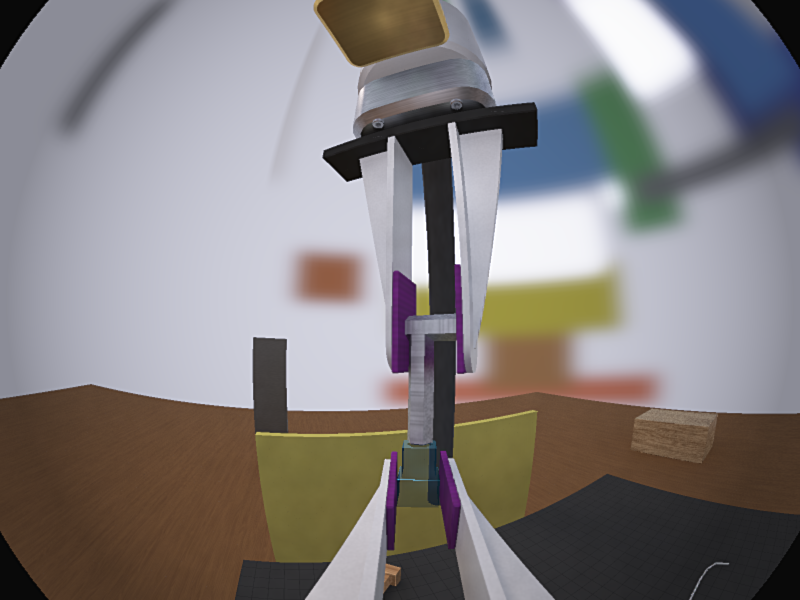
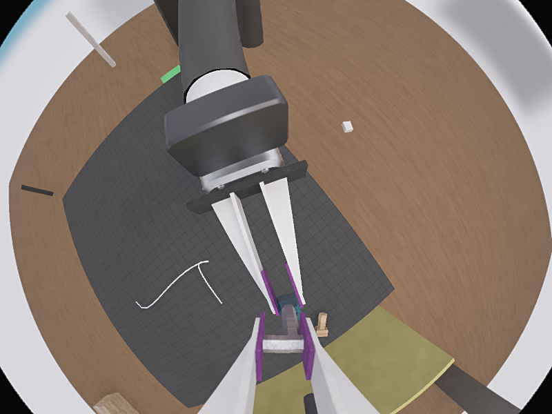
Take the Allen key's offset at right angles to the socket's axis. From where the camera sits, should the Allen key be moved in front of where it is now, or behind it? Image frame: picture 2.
behind
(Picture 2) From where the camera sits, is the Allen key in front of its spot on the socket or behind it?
in front
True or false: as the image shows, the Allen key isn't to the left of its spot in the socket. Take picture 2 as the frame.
False
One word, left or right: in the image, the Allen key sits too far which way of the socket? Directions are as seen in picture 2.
left
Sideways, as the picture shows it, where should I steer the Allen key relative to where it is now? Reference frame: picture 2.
Further right
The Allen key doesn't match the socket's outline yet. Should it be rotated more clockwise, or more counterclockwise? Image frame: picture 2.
It should be rotated more counterclockwise.
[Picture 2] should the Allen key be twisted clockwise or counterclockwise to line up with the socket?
counterclockwise
